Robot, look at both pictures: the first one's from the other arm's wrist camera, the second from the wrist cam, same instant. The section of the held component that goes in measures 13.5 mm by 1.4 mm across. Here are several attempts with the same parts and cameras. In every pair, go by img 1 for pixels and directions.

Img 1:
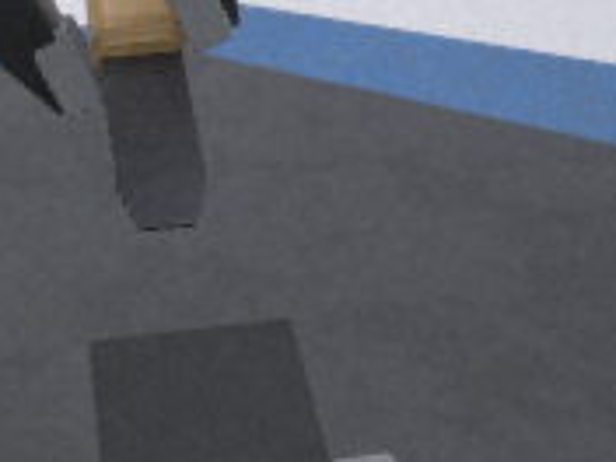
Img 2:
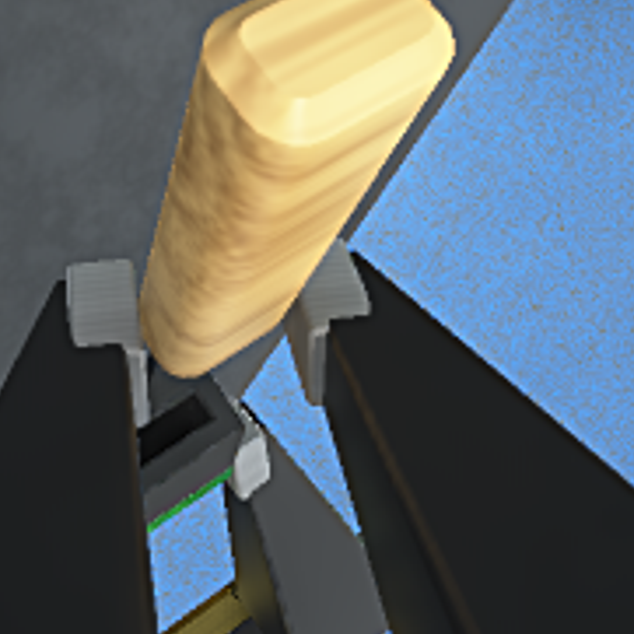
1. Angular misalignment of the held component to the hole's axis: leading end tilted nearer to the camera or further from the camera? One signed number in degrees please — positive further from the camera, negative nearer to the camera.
7
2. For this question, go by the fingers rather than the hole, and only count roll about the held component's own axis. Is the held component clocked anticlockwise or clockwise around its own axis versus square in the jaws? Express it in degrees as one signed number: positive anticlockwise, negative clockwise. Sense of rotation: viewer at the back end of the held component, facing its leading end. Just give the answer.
26
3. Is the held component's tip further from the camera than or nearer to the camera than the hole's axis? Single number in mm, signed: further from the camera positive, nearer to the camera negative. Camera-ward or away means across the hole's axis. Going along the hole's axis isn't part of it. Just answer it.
-1
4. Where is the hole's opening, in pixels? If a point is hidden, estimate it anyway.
[189, 357]
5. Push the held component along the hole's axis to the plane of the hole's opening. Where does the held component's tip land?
[192, 350]
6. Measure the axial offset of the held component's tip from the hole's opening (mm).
22 mm

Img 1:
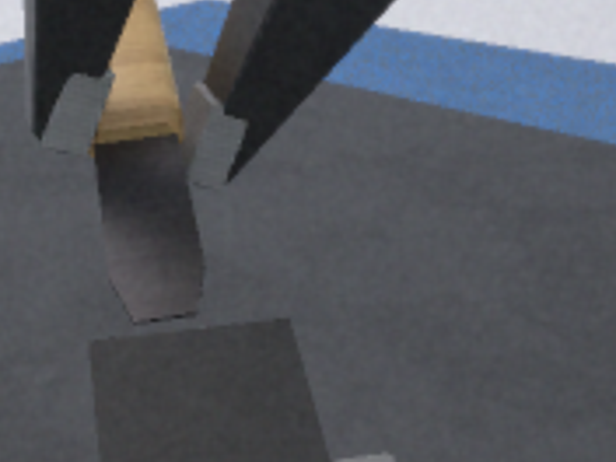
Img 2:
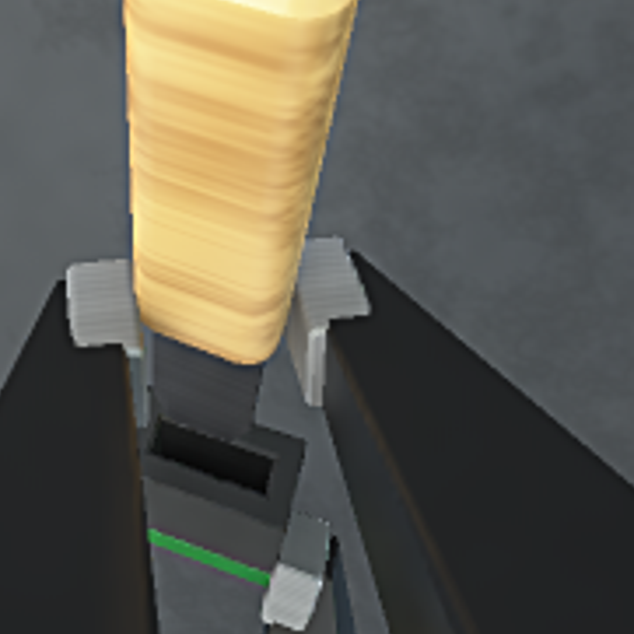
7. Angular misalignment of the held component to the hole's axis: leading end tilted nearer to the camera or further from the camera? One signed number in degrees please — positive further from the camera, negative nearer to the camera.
0
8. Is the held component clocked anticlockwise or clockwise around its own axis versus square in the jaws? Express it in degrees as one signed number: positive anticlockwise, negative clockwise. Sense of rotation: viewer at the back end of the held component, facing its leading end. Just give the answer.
-29
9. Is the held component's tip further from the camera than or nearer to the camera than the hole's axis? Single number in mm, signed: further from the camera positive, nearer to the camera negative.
0
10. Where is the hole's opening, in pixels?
[189, 357]
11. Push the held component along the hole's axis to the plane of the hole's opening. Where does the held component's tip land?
[172, 361]
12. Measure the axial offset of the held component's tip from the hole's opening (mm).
7 mm

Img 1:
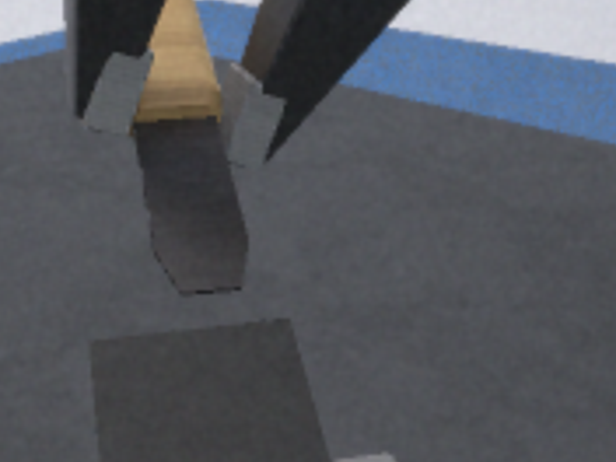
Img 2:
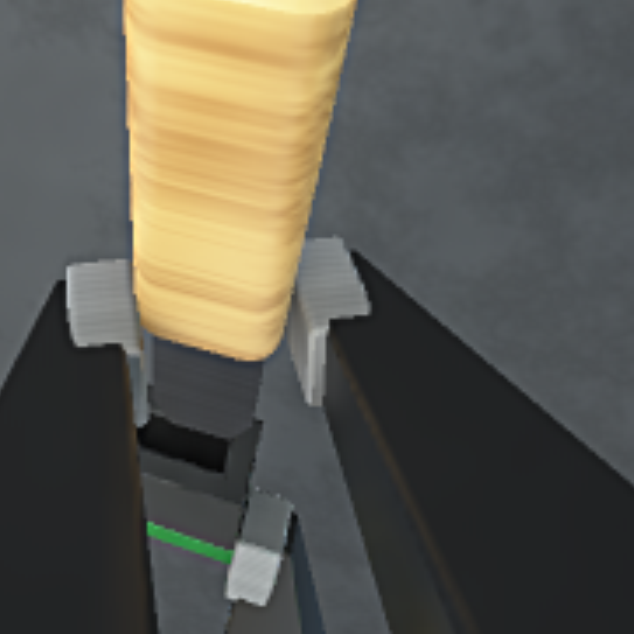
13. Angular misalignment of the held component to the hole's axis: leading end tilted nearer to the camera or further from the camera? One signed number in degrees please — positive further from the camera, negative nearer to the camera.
0
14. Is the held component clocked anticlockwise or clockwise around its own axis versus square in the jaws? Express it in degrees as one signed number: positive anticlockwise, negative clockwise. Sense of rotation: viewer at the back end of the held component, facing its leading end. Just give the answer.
-23
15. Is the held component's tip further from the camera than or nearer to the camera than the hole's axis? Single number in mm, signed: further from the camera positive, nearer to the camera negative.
0
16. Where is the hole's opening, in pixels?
[189, 357]
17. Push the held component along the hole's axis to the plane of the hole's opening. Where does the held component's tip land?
[223, 349]
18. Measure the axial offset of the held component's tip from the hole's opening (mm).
10 mm
